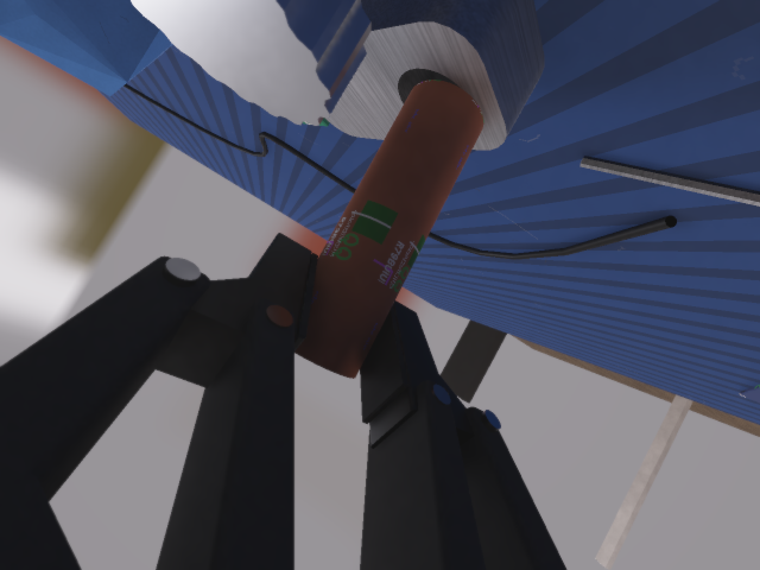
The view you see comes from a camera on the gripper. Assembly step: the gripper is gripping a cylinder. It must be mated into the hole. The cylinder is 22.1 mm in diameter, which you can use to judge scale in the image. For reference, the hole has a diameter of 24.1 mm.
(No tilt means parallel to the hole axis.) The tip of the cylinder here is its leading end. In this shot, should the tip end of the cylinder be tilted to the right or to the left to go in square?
It should be tilted to the right.
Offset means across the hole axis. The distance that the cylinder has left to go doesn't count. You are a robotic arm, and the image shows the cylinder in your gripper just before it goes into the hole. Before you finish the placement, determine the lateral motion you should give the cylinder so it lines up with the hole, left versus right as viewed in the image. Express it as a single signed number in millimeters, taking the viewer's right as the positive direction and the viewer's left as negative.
-3.4 mm
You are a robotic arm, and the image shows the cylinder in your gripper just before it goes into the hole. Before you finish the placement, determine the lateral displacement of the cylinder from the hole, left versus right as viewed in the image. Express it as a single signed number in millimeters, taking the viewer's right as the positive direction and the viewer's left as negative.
+3.4 mm
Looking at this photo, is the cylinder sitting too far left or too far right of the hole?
It's sitting too far right.
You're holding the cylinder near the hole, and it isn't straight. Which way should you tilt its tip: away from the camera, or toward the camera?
toward
